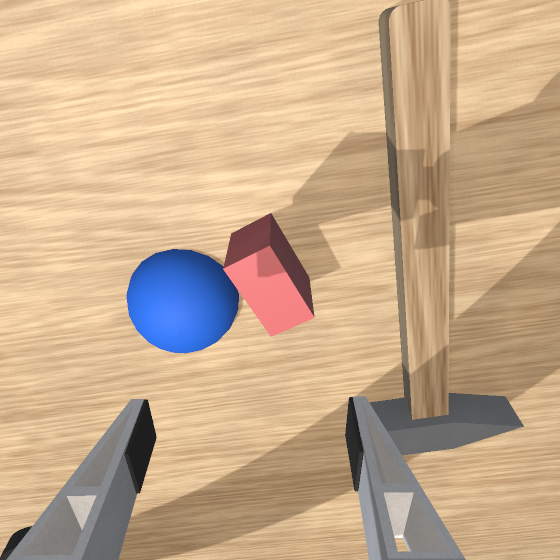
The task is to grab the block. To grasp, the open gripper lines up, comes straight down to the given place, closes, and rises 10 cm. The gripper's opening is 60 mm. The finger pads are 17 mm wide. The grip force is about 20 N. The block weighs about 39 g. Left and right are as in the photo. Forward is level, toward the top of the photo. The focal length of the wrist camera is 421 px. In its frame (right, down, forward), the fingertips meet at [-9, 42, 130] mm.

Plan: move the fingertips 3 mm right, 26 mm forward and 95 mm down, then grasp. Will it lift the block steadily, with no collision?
No

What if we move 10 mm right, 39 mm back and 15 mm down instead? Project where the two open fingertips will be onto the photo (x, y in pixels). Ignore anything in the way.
[203, 456] and [358, 455]

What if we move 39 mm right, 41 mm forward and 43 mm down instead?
[279, 239] and [452, 237]

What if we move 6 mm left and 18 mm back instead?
[141, 456] and [323, 454]
